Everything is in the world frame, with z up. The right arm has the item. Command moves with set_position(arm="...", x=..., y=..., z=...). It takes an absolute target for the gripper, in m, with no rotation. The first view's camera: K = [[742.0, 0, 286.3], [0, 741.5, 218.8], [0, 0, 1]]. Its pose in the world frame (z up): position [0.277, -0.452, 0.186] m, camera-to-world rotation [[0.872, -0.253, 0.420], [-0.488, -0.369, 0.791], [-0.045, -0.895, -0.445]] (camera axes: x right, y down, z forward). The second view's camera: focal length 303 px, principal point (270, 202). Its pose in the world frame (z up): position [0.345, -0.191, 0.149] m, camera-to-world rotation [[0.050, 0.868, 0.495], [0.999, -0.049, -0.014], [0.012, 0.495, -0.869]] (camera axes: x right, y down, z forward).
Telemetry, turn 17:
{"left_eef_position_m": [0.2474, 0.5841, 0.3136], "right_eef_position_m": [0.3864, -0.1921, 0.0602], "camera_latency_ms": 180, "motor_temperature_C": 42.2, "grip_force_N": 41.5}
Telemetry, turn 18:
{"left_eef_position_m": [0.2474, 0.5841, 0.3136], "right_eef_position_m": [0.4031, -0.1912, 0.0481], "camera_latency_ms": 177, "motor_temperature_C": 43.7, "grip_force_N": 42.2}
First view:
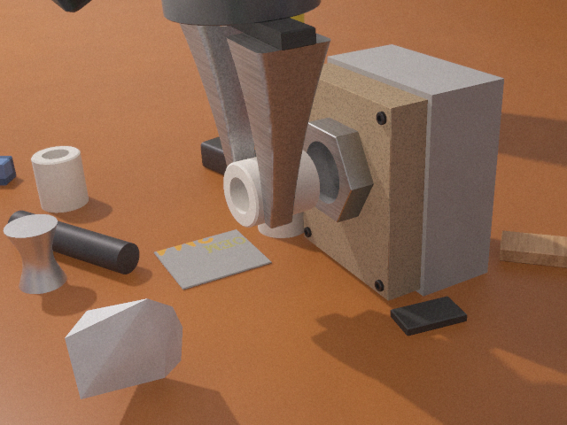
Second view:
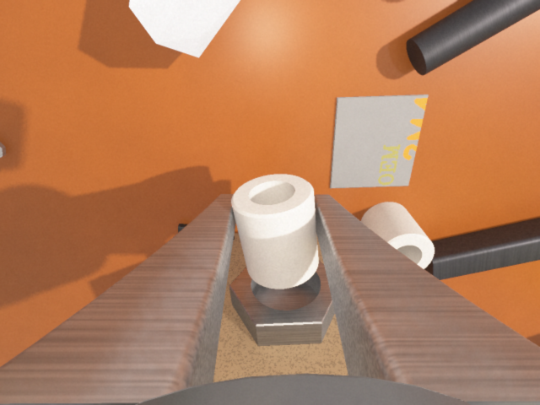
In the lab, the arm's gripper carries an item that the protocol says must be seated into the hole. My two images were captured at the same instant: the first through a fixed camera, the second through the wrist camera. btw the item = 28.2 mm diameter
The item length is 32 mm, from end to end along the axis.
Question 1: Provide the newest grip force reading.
42.2 N
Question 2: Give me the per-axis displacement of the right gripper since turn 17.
[0.0167, 0.0009, -0.0121]
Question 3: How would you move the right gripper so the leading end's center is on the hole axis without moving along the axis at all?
set_position(arm="right", x=0.4031, y=-0.1902, z=0.0480)
